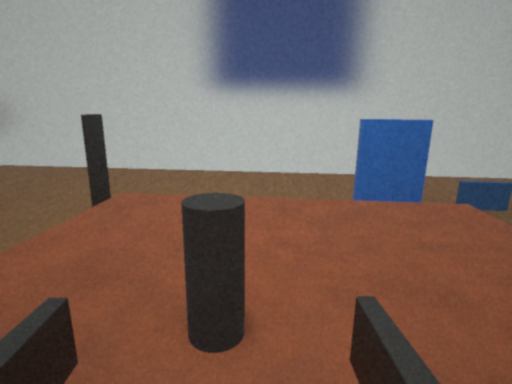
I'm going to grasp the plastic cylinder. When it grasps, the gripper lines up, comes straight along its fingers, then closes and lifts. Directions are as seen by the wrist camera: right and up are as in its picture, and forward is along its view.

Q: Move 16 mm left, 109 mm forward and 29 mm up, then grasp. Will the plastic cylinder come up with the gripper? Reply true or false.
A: false

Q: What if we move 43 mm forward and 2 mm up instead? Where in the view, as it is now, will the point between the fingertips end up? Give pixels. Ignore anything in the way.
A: (227, 283)

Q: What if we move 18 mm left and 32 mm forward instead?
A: (181, 295)

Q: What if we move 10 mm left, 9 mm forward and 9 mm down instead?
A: (187, 345)

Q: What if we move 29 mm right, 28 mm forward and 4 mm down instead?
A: (296, 308)

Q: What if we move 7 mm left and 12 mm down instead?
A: (191, 371)

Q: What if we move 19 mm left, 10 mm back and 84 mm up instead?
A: (140, 36)
